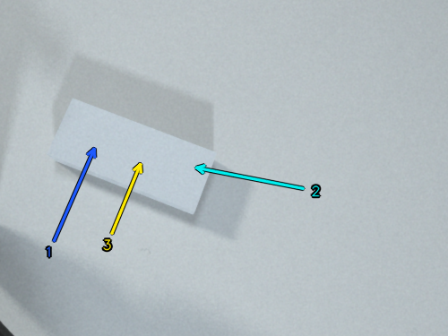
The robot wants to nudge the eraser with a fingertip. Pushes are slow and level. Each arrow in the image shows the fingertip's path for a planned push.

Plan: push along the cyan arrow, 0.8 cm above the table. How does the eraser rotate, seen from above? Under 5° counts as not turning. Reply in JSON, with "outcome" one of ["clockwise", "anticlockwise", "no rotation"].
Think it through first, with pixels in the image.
The push goes from (303, 188) to (196, 167).
In the image, it goes mostly left.
The center of mass is at (133, 156).
The push's line passes through the center of mass.
Pushing left, through the center of mass, slides it with almost no turn.
Answer: {"outcome": "no rotation"}
